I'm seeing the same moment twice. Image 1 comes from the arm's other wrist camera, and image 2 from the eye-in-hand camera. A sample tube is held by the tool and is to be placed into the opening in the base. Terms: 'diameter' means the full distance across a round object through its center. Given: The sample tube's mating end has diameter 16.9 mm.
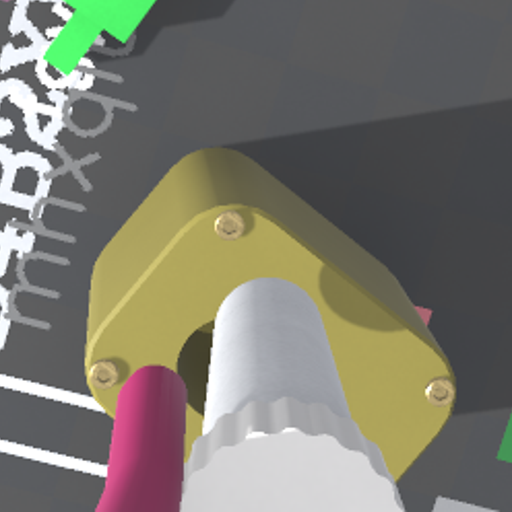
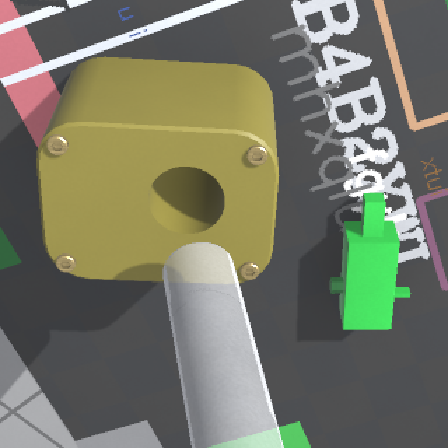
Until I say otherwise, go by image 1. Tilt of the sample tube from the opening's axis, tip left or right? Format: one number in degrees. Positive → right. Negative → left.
2.8
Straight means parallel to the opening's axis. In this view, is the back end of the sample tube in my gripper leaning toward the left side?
Yes
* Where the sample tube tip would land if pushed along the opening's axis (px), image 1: [260, 304]
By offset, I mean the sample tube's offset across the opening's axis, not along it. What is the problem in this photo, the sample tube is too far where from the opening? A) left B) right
B
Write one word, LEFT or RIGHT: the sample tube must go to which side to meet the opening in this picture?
LEFT
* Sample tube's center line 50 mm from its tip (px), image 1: [276, 416]
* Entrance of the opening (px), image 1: [231, 369]
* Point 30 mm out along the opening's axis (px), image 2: [179, 268]
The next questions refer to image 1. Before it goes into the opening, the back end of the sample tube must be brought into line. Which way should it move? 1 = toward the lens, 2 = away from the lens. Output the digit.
2
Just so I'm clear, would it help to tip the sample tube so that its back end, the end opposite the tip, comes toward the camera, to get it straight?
No
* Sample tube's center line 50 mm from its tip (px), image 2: [231, 421]
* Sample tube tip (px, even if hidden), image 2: [198, 268]
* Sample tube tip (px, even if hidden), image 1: [268, 330]
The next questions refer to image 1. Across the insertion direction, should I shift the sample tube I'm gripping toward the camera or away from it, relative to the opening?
I should shift it away from the camera.
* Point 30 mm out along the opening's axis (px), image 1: [248, 451]
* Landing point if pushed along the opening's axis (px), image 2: [199, 242]
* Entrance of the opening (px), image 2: [186, 201]
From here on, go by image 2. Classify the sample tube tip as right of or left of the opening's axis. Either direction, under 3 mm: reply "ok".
Right
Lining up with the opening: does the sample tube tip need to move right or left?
Left
